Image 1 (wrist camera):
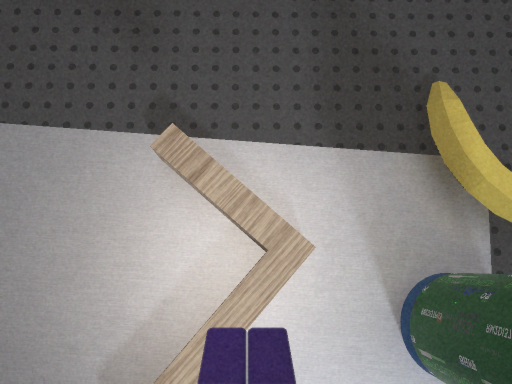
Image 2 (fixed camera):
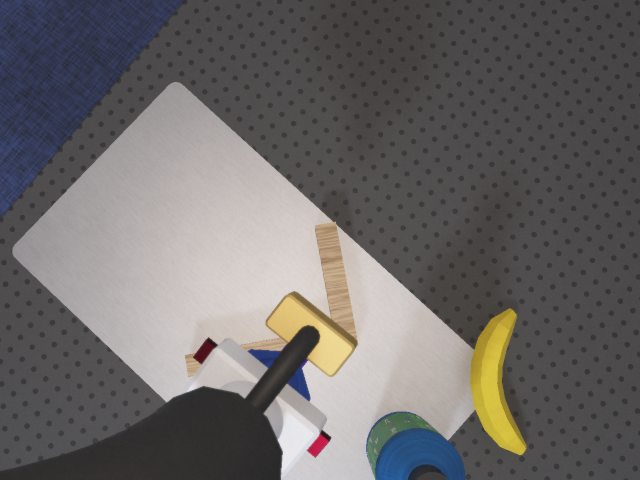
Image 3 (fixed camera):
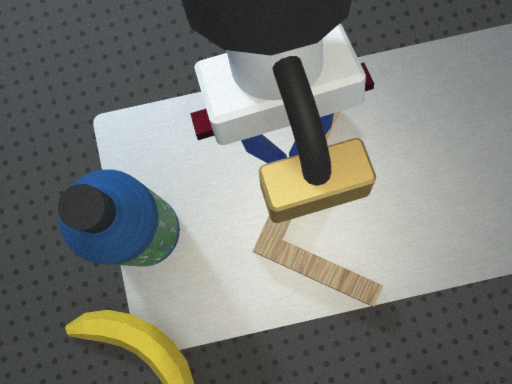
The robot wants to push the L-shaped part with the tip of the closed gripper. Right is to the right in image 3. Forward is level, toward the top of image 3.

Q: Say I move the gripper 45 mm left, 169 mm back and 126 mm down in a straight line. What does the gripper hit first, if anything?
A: Nothing
